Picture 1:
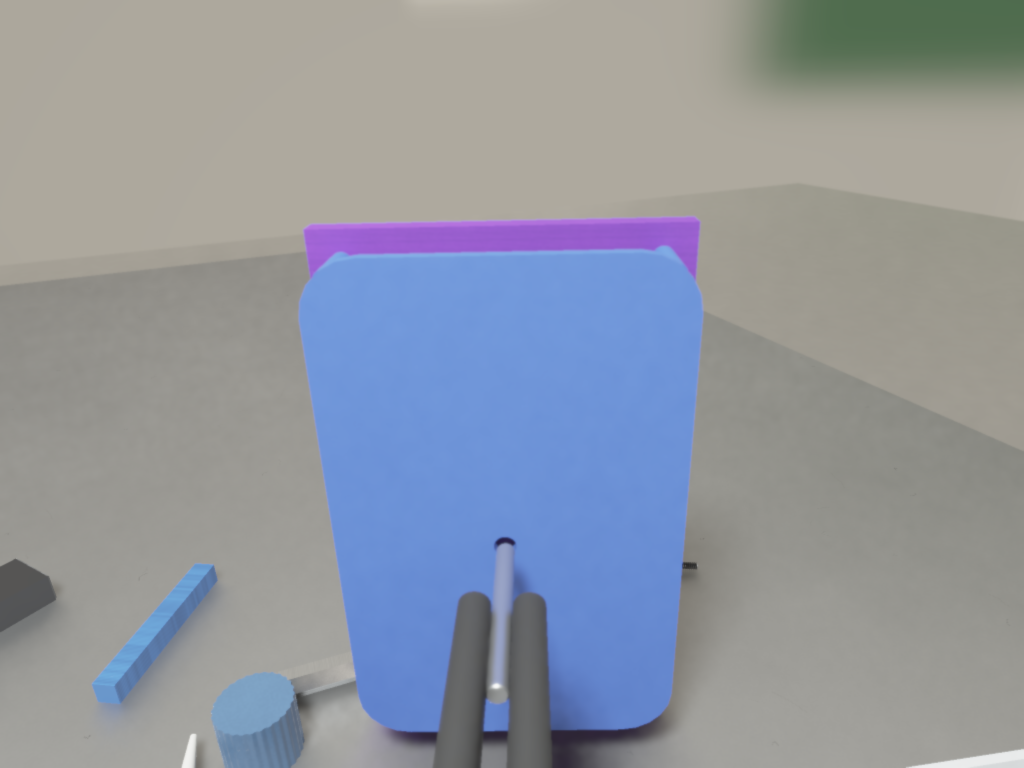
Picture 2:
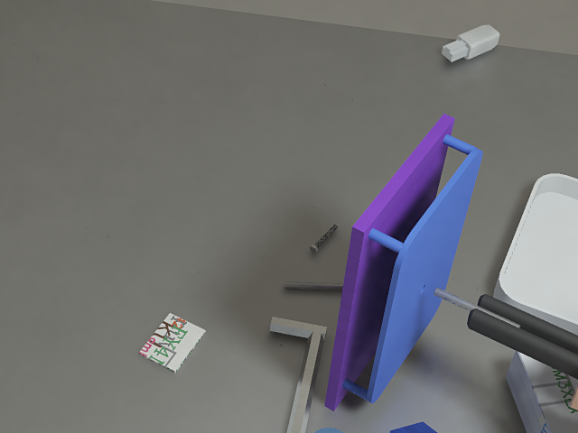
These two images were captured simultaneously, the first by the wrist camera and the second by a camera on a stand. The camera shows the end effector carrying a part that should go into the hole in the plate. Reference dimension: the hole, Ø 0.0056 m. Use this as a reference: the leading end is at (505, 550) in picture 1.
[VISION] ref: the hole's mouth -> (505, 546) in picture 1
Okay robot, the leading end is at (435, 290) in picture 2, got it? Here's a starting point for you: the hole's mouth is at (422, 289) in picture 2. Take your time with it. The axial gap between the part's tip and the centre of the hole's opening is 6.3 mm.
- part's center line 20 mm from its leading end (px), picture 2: (471, 307)
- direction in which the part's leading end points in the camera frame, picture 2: [-0.84, -0.39, 0.37]
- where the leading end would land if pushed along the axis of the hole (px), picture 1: (506, 534)
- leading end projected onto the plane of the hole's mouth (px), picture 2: (424, 285)
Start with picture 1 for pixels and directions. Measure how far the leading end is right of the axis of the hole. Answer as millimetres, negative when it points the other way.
0
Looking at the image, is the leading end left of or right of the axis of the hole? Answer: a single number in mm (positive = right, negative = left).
0
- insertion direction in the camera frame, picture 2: [-0.84, -0.43, 0.32]
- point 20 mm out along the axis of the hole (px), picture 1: (502, 602)
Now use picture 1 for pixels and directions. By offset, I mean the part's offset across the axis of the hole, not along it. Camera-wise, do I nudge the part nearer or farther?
farther
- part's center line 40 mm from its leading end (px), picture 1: (498, 674)
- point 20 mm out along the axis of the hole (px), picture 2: (458, 307)
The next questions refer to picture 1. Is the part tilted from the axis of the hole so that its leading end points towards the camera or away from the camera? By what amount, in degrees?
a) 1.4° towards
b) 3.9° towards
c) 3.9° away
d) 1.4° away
c
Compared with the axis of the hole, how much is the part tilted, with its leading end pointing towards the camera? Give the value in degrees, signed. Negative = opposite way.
-3.9
